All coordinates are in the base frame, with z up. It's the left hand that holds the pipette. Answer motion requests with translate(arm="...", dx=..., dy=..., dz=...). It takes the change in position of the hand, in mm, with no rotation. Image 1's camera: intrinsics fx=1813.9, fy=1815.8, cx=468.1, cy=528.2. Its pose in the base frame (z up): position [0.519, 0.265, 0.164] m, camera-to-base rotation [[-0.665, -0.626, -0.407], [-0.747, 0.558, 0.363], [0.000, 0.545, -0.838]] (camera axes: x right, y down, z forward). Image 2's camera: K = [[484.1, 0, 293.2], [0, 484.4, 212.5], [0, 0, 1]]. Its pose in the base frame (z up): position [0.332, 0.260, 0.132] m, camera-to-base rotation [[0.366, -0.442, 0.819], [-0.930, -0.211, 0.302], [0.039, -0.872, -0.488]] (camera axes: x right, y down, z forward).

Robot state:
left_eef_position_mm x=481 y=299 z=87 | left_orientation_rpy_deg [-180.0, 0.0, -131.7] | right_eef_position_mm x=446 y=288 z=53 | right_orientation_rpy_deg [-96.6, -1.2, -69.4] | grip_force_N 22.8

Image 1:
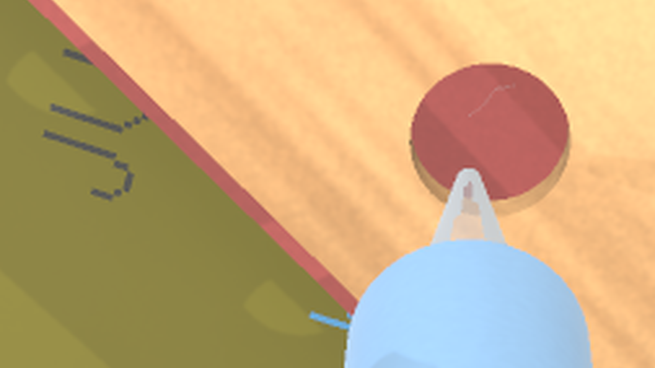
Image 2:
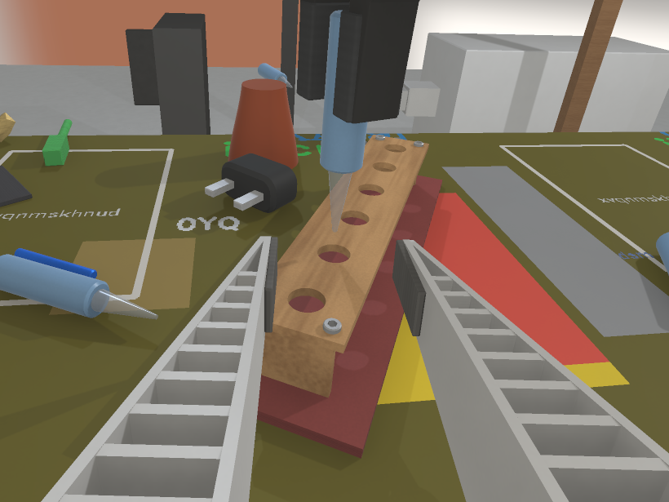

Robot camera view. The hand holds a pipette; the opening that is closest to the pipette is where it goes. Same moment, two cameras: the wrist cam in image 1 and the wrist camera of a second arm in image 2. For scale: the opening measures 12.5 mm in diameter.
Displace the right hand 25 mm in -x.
translate(arm="right", dx=-25, dy=0, dz=0)
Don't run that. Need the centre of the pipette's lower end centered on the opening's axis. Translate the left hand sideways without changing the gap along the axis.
translate(arm="left", dx=-1, dy=-1, dz=0)
